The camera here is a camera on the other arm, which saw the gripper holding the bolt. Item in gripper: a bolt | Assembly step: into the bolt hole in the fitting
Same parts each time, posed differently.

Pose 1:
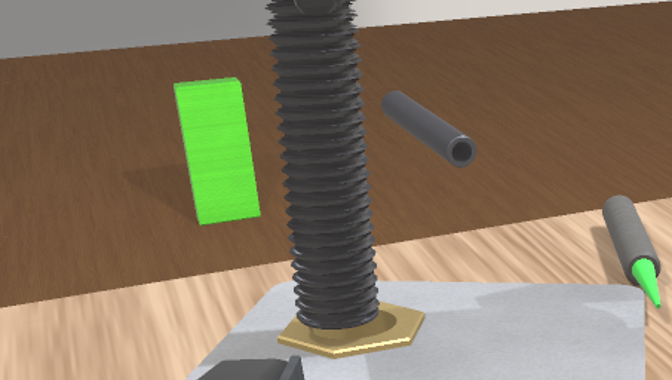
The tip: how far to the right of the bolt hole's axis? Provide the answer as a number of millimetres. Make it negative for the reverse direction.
-2.6
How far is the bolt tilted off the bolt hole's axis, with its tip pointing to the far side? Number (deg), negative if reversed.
0
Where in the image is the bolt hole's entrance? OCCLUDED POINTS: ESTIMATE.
[352, 323]
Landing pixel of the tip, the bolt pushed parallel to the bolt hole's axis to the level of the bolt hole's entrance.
[340, 332]

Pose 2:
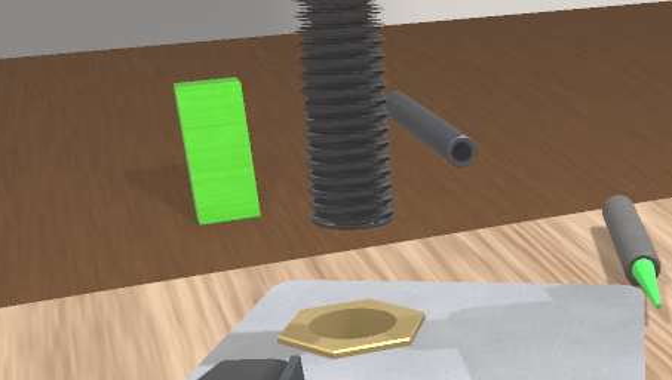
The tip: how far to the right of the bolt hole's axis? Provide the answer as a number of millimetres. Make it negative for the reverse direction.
1.7
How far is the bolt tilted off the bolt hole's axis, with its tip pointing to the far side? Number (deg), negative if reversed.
-3
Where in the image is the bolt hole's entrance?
[352, 323]
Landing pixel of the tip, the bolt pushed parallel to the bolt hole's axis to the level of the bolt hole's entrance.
[362, 331]

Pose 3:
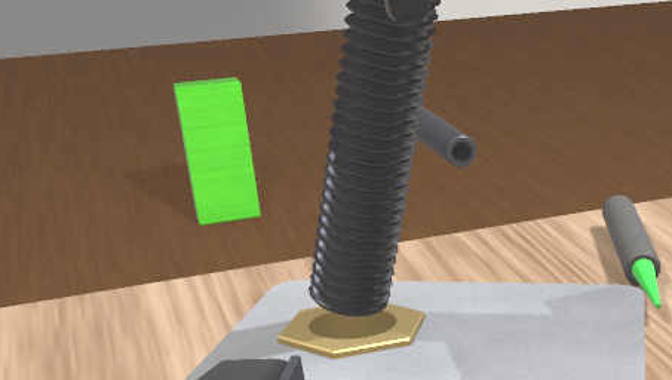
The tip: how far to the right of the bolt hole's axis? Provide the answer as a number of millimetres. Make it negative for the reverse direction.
-0.3
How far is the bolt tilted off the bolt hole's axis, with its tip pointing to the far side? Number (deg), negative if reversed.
10
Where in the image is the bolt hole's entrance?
[352, 323]
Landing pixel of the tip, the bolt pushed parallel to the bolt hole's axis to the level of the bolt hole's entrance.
[350, 318]

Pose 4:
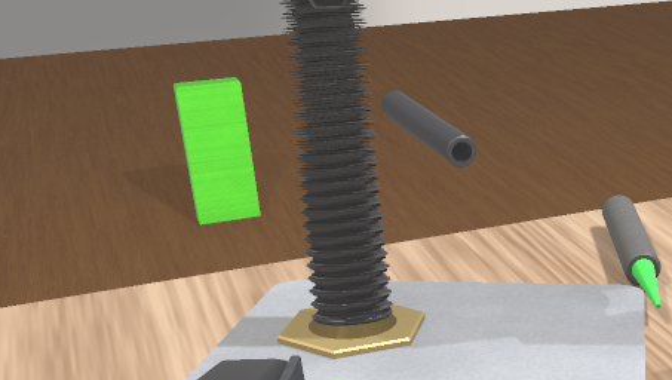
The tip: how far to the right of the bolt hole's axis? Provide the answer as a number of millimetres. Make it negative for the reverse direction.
0.2
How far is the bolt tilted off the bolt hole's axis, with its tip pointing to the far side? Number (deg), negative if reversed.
-8
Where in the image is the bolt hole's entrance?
[352, 323]
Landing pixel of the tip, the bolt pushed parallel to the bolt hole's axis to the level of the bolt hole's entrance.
[353, 323]

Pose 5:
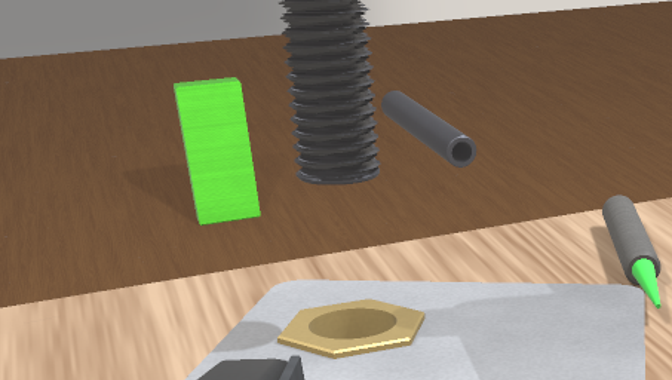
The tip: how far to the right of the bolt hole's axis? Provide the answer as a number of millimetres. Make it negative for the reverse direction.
-0.2
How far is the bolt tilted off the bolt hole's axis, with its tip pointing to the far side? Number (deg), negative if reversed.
0
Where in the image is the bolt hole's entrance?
[352, 323]
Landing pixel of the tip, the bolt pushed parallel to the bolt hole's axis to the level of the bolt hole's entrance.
[351, 319]

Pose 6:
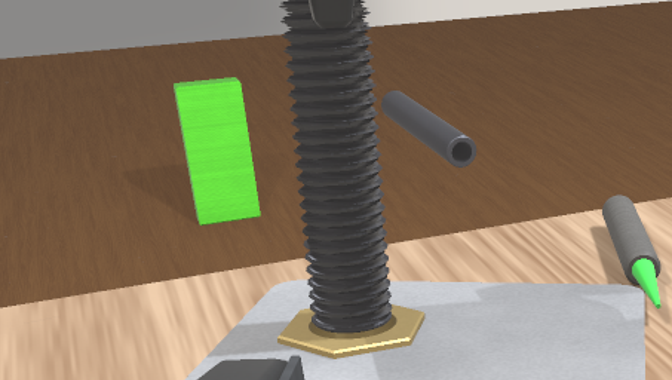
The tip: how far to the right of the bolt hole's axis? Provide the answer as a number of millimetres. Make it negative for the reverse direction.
0.0
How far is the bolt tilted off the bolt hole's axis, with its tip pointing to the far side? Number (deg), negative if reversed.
0
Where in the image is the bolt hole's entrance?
[352, 323]
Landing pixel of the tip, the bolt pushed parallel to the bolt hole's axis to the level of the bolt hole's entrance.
[352, 323]

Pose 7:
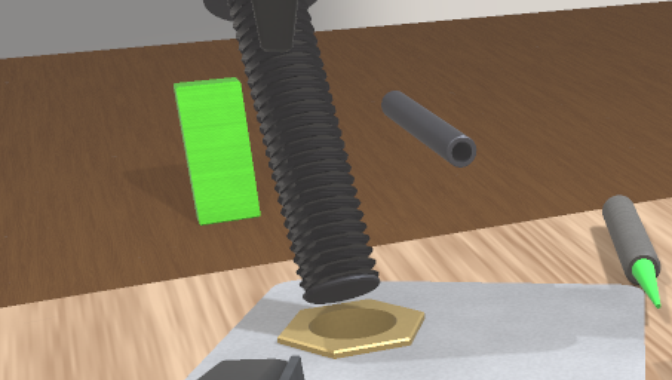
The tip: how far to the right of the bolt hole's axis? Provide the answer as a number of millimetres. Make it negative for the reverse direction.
-1.4
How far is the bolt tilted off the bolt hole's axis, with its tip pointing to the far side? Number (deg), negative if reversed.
-33
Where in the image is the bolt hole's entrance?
[352, 323]
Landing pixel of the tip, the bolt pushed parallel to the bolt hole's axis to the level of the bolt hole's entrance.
[345, 316]

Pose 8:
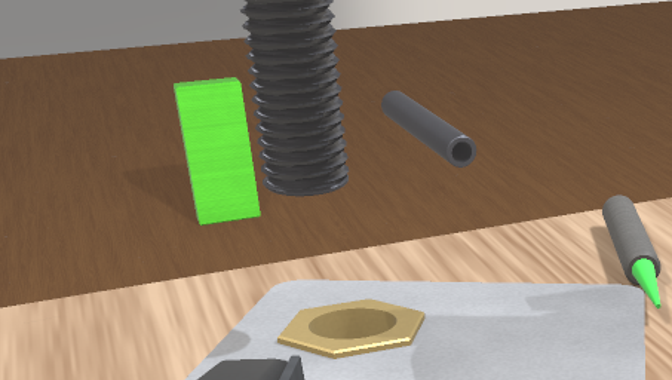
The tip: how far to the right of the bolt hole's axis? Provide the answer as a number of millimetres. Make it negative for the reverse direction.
-6.1
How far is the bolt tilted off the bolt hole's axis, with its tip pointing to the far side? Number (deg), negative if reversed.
5
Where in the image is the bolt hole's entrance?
[352, 323]
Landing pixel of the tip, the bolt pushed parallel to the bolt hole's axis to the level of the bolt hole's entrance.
[321, 326]
